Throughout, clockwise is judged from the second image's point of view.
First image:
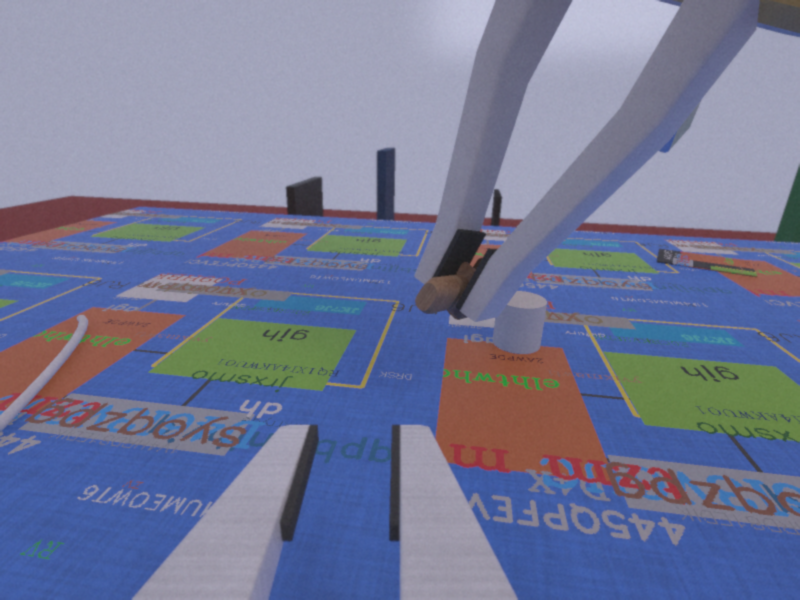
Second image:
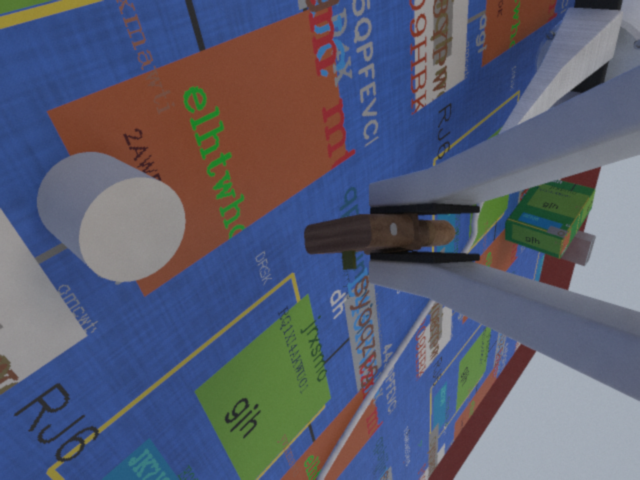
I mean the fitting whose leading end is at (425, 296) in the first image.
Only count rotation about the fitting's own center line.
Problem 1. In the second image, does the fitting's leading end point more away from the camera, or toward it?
Away
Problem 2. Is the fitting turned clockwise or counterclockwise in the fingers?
Counterclockwise
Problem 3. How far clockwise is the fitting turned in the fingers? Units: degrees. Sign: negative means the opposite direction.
-6
